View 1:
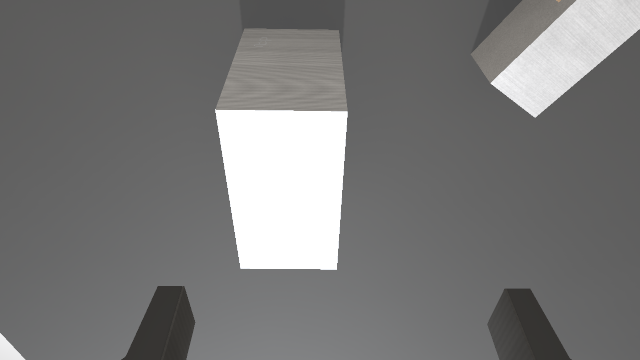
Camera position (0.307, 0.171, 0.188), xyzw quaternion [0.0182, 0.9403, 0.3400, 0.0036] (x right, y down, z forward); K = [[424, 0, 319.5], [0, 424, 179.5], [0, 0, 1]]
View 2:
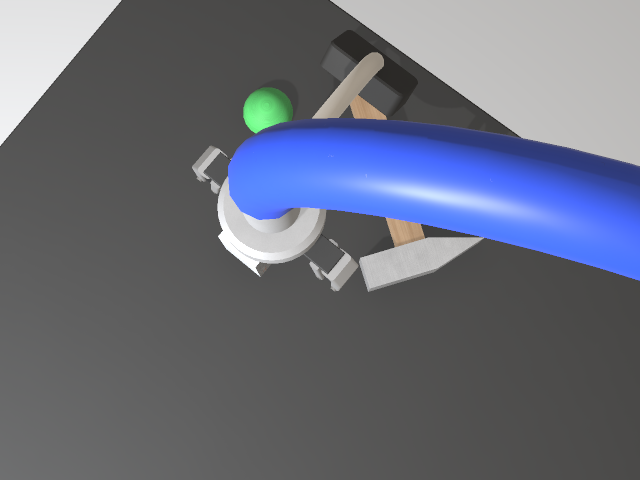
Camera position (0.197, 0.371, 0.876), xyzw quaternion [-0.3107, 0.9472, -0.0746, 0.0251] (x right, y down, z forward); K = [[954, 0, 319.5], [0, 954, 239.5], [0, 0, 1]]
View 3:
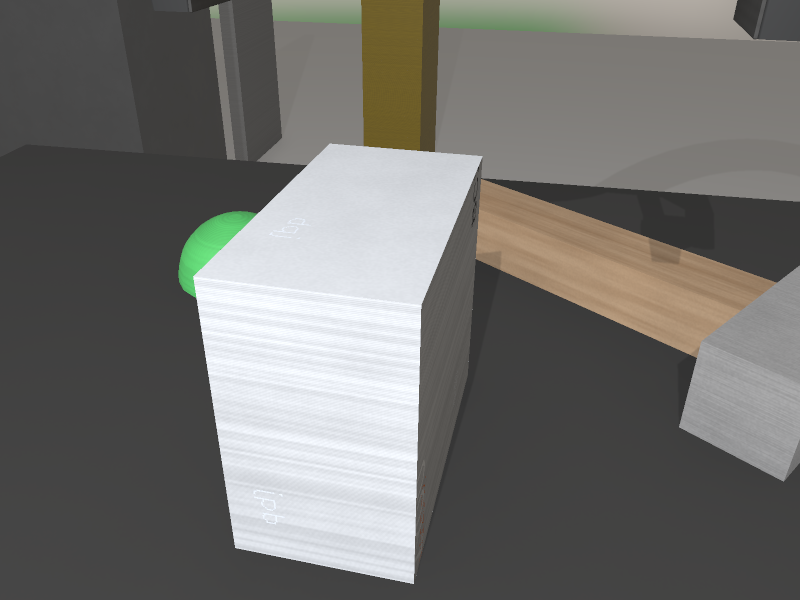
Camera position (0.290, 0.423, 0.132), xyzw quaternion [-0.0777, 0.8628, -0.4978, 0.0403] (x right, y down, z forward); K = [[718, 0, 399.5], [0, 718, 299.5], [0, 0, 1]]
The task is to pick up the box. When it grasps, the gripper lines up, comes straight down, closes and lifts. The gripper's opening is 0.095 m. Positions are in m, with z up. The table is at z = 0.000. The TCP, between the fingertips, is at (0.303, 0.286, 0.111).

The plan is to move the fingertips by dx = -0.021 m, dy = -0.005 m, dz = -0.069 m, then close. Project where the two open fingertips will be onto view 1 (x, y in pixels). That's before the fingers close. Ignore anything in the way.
(274, 157) and (495, 159)

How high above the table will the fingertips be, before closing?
0.043 m

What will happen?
A finger hits the box on the way in.

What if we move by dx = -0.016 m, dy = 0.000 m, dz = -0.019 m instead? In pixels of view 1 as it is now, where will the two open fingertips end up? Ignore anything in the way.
(249, 255) and (523, 257)

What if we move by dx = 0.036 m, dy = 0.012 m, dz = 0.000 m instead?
(89, 329) and (377, 330)

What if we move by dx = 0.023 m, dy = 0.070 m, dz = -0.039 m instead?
(195, 321) and (390, 322)

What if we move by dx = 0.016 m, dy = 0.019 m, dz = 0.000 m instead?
(158, 339) and (436, 340)

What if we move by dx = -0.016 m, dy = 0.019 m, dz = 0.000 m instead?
(249, 337) and (528, 338)

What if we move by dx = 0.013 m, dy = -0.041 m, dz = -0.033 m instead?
(139, 134) and (447, 138)

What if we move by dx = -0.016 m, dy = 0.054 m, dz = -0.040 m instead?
(271, 296) and (475, 297)

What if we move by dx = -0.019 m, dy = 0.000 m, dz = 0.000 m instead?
(250, 303) and (555, 305)
